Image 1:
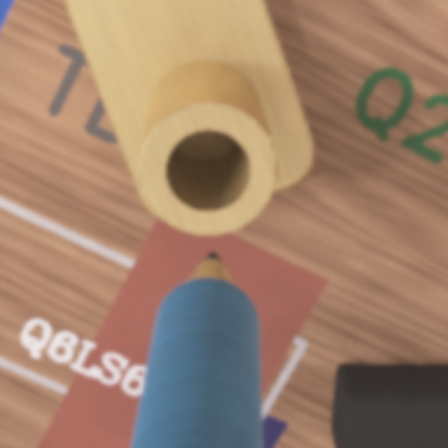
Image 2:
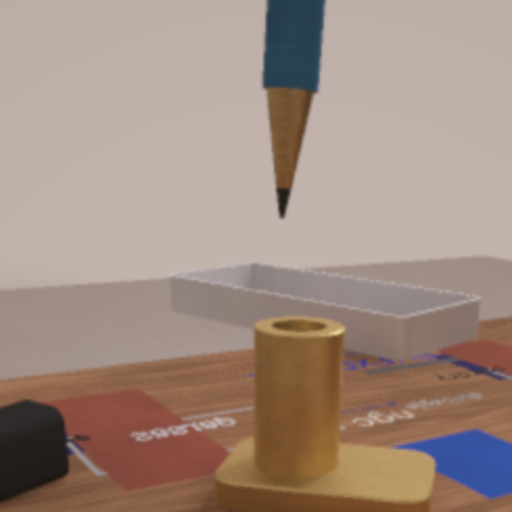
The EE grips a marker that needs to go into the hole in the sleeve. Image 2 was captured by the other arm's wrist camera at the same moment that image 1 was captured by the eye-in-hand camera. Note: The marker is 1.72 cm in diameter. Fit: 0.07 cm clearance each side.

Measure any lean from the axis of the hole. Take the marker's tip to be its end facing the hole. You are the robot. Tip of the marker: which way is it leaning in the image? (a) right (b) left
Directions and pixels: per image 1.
a
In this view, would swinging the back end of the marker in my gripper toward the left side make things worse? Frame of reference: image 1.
Yes
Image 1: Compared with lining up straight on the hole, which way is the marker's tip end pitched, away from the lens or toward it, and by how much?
Away from the lens, 2°
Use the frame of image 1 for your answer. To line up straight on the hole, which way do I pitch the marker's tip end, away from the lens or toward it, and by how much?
Toward the lens, 2°
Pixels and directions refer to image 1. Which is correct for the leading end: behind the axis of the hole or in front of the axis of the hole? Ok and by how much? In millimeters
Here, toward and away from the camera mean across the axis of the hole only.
7.3 mm behind
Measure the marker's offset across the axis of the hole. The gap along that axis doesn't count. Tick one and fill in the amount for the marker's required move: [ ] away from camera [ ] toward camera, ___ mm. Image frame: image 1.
Toward camera, 7.3 mm
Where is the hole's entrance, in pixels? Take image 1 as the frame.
(208, 171)
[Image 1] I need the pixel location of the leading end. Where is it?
(213, 255)
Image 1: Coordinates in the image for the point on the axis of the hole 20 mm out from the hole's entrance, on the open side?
(210, 199)
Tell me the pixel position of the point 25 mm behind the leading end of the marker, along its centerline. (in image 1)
(209, 301)
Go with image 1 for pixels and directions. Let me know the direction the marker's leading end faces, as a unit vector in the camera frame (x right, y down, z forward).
[0.05, -0.26, 0.96]
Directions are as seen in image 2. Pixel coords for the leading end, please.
(281, 218)
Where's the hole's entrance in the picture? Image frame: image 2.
(299, 325)
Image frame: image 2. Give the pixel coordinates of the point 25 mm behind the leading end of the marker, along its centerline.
(287, 132)
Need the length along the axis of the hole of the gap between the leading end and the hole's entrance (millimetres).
33.4
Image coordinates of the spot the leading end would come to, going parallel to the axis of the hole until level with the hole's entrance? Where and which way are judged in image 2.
(280, 323)
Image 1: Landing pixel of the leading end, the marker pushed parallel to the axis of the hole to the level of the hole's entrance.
(209, 202)
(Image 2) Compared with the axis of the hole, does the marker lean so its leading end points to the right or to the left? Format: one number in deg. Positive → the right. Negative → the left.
-3
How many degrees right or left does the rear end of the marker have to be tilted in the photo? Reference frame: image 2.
3° left.
